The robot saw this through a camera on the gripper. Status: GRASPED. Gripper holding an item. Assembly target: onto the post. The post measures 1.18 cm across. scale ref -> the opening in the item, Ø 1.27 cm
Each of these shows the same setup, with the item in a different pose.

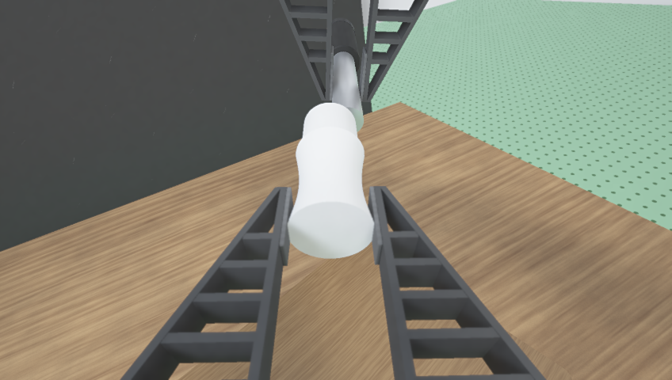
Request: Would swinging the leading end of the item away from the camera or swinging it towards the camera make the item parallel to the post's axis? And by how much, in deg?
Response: 0 degrees
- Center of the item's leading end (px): (330, 126)

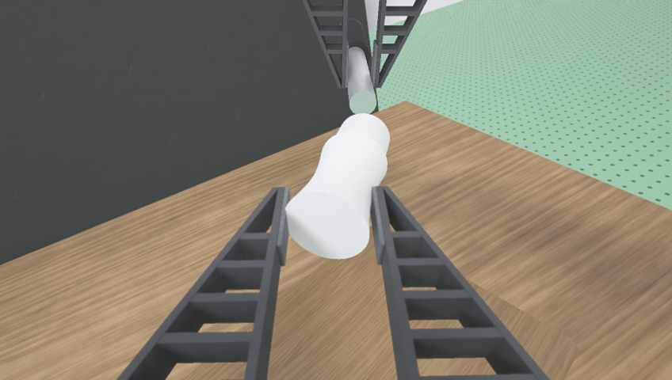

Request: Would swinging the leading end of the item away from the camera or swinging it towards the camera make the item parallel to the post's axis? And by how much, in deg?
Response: Towards, 8 degrees

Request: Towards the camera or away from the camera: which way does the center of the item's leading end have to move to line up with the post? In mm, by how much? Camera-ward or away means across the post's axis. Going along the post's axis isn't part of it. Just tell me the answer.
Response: Towards, 0.1 mm
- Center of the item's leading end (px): (364, 137)

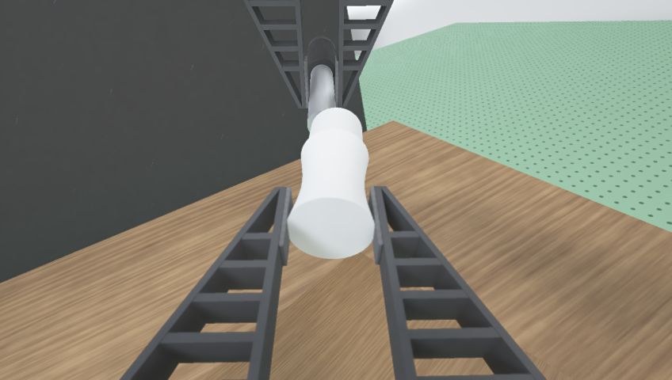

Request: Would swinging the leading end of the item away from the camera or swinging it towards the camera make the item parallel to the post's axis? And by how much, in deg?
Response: Away, 1 degree

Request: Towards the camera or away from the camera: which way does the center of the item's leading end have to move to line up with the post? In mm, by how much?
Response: Away, 0.2 mm
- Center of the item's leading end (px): (336, 131)

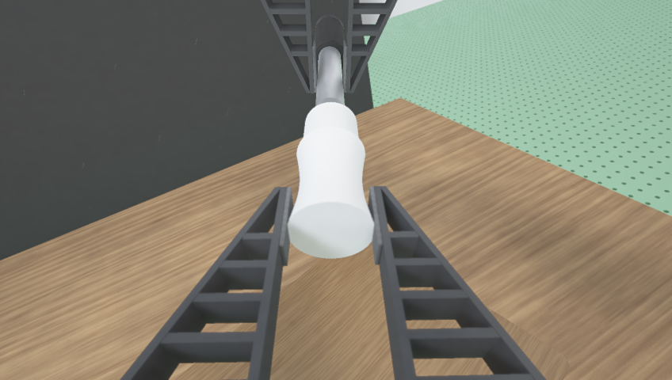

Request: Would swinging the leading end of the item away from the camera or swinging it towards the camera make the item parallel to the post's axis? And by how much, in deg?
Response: 0 degrees

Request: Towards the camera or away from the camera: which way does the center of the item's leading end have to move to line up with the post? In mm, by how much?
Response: Away, 0.2 mm
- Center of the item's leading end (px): (331, 125)

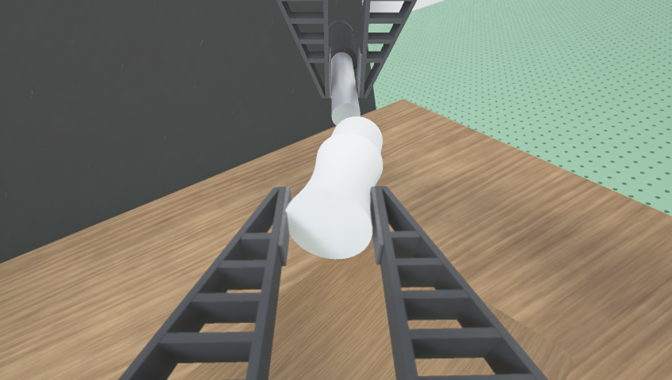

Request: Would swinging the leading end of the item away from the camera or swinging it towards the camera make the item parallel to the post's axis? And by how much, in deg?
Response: Towards, 10 degrees

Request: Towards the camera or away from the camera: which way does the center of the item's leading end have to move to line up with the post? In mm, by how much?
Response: Towards, 1.9 mm
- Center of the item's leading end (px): (357, 140)

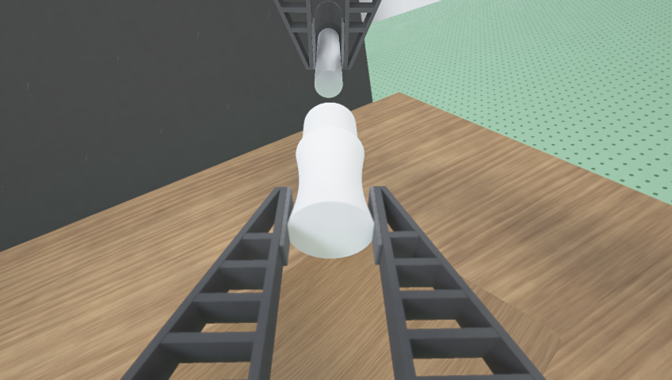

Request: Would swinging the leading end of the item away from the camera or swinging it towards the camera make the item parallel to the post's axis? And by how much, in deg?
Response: 0 degrees

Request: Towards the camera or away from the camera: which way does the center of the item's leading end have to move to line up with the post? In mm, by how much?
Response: Towards, 4.9 mm
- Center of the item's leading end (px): (330, 126)

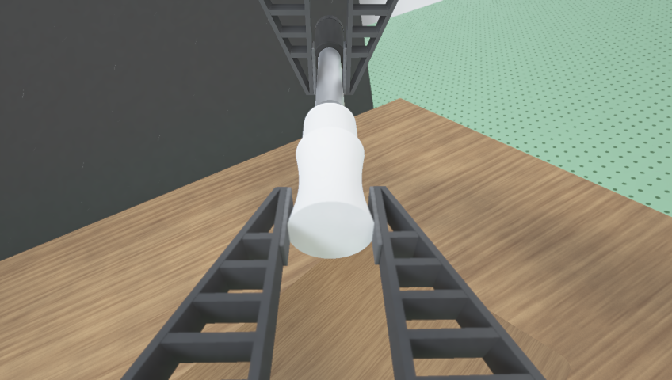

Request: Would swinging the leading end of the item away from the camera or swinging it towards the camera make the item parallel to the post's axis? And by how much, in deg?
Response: 0 degrees

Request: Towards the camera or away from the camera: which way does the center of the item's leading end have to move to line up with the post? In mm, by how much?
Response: 0.0 mm
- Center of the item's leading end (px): (330, 126)

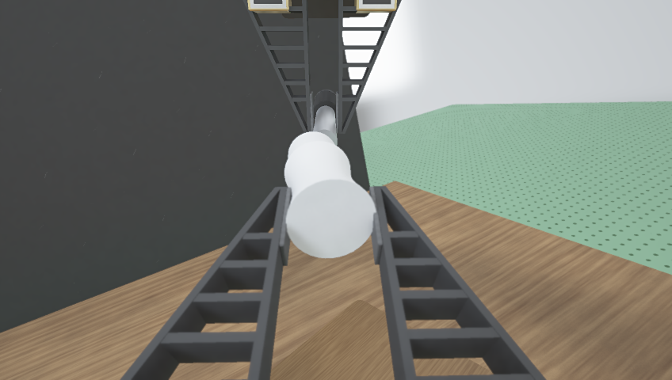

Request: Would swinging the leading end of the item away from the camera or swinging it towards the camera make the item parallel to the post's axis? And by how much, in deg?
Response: Towards, 1 degree

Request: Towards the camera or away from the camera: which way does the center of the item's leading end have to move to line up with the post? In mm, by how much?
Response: Away, 0.7 mm
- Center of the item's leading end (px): (312, 155)
